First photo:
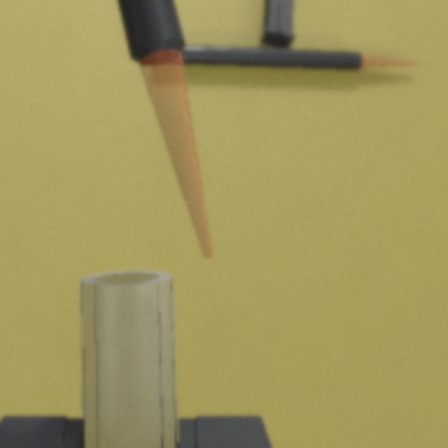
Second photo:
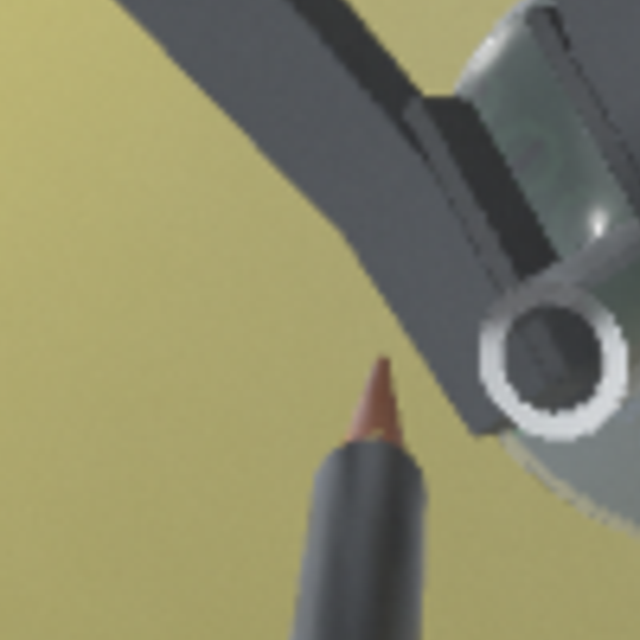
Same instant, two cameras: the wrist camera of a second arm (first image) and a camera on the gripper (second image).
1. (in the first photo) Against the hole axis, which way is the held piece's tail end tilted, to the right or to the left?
Left
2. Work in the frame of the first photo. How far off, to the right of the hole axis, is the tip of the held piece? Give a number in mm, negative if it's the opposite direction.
9.8
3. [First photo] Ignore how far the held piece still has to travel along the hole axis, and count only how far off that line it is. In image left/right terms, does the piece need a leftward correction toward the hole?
Yes
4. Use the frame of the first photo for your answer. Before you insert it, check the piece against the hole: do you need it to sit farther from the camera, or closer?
Farther
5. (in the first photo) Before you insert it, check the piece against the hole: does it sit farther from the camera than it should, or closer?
Closer
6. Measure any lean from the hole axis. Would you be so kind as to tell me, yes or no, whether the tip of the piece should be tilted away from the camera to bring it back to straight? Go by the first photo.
Yes
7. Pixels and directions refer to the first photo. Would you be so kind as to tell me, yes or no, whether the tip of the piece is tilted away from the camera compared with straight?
No
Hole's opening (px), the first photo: (126, 277)
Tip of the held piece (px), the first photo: (208, 256)
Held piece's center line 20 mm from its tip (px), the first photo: (168, 93)
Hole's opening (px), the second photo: (552, 359)
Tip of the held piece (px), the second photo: (381, 362)
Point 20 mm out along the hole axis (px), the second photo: (460, 426)
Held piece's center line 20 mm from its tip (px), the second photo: (372, 462)
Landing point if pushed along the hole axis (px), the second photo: (396, 353)
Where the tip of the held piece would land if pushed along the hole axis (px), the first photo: (209, 284)
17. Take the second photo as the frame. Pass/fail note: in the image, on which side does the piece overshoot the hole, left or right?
Left
